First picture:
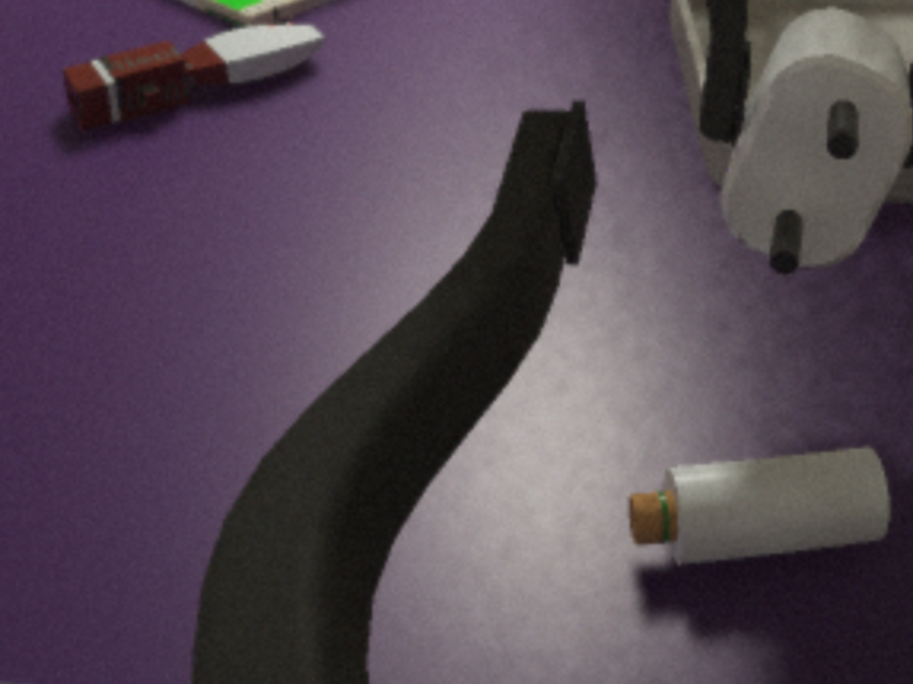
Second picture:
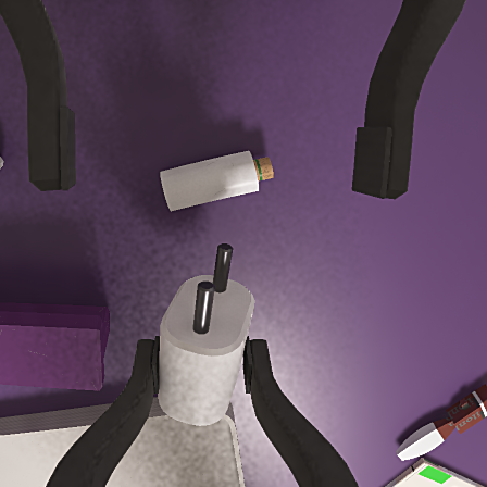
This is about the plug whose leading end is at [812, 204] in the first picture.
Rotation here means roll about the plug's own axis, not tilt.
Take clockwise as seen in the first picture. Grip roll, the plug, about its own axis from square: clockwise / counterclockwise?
Clockwise

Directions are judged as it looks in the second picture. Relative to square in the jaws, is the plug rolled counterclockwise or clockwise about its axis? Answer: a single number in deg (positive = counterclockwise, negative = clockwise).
-17
